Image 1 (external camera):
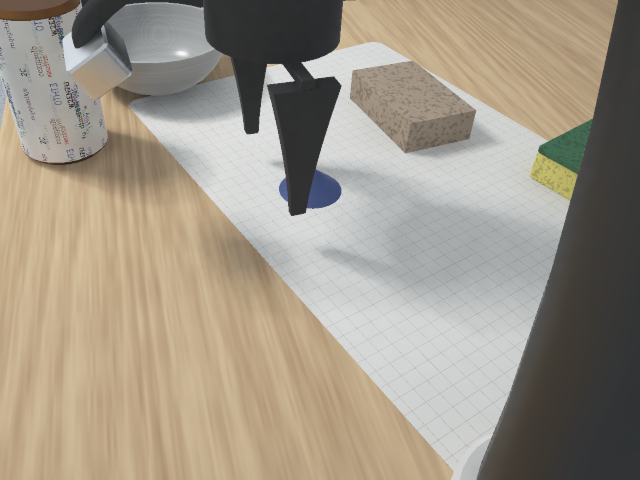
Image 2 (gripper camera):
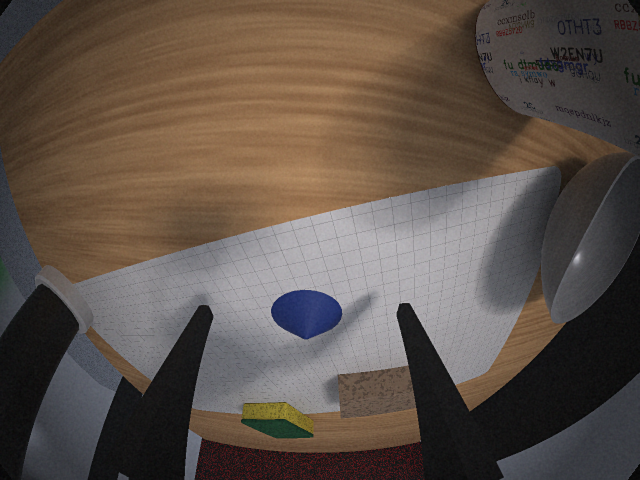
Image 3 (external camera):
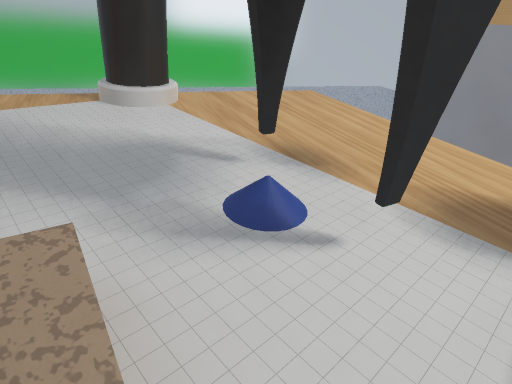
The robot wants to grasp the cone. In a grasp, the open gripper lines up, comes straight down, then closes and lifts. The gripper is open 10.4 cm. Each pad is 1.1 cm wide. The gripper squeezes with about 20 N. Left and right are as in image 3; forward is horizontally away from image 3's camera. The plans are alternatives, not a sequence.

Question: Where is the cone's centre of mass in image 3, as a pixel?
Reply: (265, 199)

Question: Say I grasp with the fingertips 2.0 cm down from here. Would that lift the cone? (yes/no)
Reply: no

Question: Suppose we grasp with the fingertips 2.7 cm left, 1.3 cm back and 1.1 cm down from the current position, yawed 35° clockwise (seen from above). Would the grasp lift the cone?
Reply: No.

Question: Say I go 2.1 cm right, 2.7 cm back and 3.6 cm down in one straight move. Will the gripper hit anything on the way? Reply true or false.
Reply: true

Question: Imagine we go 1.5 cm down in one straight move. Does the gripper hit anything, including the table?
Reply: No.
